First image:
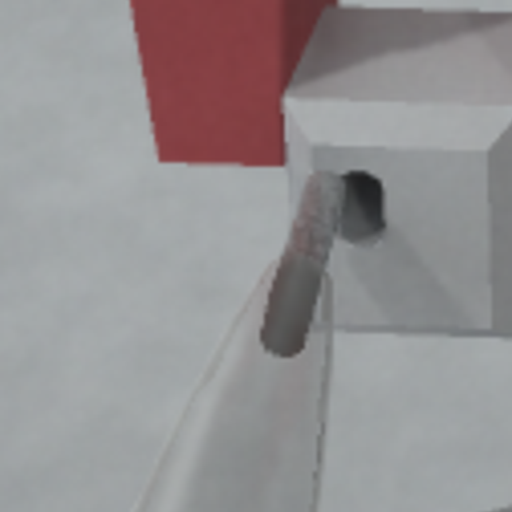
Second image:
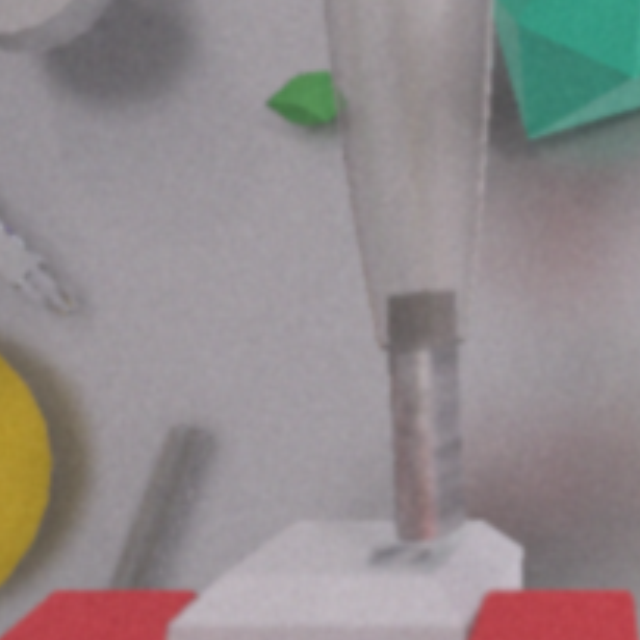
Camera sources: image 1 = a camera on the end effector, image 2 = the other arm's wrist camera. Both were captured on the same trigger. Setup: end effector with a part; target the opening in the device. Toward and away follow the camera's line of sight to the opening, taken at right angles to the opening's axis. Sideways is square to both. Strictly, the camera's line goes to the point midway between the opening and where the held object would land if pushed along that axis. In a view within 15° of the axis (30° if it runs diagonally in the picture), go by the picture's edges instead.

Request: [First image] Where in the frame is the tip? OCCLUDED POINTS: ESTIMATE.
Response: [321, 203]

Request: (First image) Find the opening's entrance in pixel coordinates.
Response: [360, 211]

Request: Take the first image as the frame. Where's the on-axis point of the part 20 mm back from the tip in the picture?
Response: [270, 375]

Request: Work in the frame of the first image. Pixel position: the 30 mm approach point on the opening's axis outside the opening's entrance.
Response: [262, 483]

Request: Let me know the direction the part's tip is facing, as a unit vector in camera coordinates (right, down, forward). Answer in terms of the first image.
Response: [-0.01, -0.41, 0.91]

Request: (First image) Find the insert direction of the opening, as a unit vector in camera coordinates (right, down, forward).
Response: [0.04, -0.41, 0.91]

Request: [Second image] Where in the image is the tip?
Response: [431, 532]

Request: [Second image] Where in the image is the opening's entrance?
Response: [399, 554]

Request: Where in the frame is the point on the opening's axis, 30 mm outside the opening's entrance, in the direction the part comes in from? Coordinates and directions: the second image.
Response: [401, 57]

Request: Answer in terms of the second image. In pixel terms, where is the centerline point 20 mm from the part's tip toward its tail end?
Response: [417, 196]

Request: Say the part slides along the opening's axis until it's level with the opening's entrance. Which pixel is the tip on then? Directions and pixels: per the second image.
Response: [431, 560]

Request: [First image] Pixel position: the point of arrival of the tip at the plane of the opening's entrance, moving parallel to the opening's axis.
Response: [326, 191]

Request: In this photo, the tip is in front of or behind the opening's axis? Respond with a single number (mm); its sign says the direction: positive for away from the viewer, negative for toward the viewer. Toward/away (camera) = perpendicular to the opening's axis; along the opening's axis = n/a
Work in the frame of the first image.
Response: -1

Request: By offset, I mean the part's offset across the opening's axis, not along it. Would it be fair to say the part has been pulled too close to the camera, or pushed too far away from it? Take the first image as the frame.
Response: pulled

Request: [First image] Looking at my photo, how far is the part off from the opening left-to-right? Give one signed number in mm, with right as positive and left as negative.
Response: -3 mm

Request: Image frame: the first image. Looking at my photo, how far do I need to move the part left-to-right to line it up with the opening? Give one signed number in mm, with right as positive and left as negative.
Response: +3 mm

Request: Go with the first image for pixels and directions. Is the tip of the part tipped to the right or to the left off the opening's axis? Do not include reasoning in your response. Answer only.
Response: Left

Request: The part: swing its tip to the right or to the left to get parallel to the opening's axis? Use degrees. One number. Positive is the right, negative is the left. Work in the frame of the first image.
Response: +2.5

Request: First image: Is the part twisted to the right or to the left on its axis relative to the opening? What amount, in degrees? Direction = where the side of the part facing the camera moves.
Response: Right, 13.9°

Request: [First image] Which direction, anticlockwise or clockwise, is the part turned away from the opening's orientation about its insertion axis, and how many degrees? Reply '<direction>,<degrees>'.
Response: clockwise,13.9

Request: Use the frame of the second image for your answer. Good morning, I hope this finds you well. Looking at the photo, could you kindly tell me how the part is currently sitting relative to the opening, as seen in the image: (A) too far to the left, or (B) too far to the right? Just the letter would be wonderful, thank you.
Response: B
